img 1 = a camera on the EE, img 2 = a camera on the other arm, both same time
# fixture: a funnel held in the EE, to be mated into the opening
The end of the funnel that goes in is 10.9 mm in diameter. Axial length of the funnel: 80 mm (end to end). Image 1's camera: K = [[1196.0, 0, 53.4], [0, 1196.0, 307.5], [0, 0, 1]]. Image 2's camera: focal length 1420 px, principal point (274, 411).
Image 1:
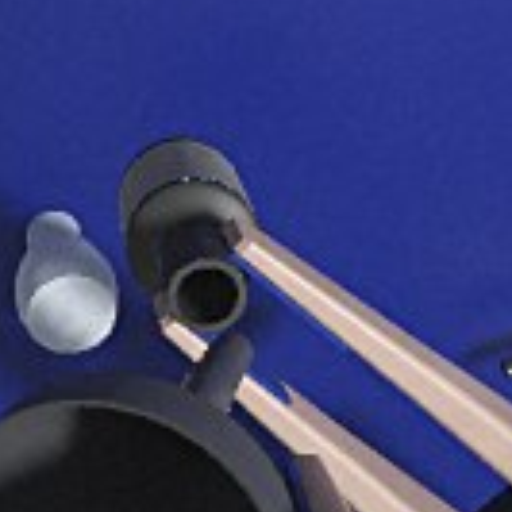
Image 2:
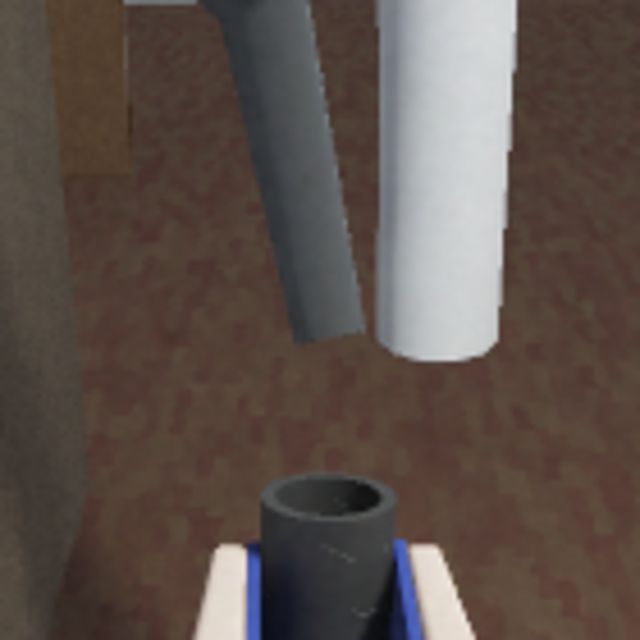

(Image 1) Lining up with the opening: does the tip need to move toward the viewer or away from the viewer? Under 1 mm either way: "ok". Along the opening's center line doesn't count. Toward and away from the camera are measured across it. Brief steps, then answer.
Image 1: tip at (231, 351), opening at (207, 296)
Image 2: tip at (329, 338), opening at (328, 496)
Let g be the gap along the axis, d the offset away from image 1's camera, and s the offset to the right in image 1
s ≈ 1.7 mm
In image 1 it looks 11.9 mm out along the axis: 0.39 g + 0.92 d - 0.01 s = 11.9
In image 2 it looks 18.9 mm out along the axis: 0.93 g - 0.31 d - 0.17 s = 18.9
Solving: g = 21.9 mm, d = 3.7 mm
Answer: Toward

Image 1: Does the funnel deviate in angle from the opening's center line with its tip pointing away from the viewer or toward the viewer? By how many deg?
Away, 7 degrees

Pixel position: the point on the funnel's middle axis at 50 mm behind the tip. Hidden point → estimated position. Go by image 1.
(164, 465)

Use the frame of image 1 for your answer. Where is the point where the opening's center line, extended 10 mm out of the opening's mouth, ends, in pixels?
(212, 314)

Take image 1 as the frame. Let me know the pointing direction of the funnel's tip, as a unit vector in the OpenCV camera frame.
[0.35, -0.35, 0.87]

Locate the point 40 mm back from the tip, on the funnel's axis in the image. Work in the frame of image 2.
(263, 9)

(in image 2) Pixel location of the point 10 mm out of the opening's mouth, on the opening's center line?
(330, 421)

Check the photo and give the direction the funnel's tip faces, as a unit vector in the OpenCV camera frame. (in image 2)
[0.20, 0.98, 0.03]

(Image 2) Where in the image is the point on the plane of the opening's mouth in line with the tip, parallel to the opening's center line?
(325, 507)

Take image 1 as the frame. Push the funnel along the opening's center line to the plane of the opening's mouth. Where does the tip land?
(218, 309)

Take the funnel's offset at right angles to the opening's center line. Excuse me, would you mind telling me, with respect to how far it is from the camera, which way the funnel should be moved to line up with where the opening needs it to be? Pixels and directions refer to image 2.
Farther from the camera
